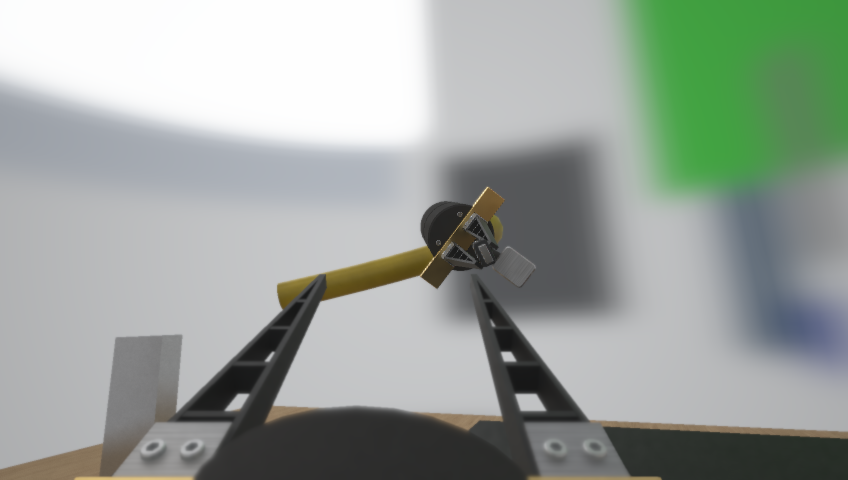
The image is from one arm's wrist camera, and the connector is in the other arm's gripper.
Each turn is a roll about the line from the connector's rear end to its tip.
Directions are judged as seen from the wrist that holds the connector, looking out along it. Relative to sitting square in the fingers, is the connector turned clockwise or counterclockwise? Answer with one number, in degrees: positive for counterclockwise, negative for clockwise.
28
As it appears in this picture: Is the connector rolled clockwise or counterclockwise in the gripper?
Clockwise
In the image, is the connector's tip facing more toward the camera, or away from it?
Toward
